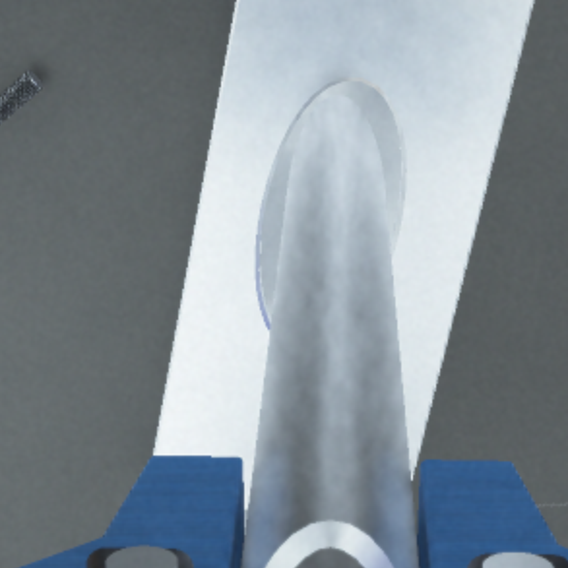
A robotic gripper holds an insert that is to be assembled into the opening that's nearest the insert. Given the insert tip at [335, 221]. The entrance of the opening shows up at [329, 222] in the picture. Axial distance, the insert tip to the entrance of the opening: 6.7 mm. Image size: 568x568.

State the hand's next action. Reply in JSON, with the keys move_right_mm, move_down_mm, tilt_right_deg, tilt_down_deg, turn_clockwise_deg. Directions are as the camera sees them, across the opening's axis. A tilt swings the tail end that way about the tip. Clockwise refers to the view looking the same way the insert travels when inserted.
{"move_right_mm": -0.9, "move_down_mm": 1.9, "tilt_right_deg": 0, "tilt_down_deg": 0, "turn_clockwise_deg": 11}

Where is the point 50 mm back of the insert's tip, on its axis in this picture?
[333, 341]

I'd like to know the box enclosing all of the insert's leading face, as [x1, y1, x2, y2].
[294, 105, 377, 331]

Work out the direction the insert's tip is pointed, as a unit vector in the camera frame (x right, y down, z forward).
[0.00, -0.43, 0.90]

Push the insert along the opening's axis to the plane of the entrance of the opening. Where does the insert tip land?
[336, 208]

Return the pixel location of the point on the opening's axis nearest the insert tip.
[329, 235]
